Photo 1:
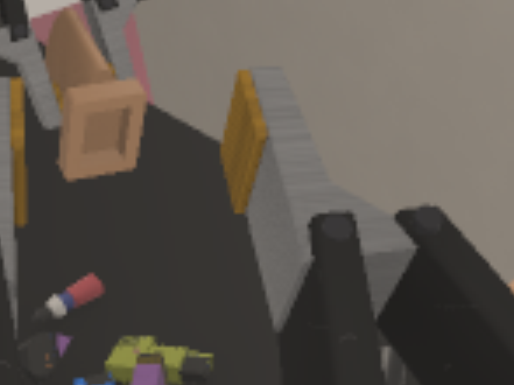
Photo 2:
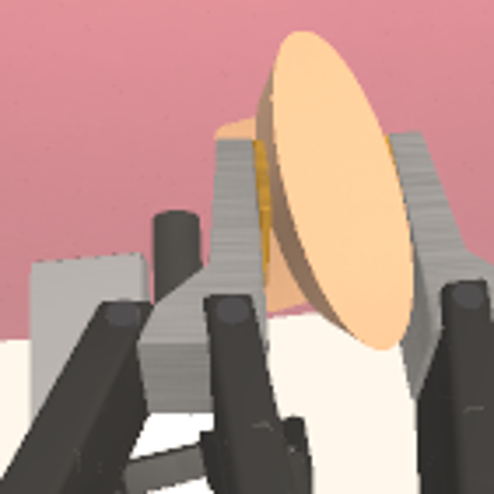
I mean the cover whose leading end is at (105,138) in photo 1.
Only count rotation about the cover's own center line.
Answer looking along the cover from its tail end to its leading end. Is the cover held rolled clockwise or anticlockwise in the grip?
Anticlockwise
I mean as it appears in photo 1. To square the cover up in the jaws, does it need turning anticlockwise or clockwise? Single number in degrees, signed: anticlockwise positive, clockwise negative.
13
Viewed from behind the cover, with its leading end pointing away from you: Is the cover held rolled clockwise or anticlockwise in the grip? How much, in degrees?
13° anticlockwise
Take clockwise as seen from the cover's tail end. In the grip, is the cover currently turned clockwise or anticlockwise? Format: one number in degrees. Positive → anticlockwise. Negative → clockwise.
13
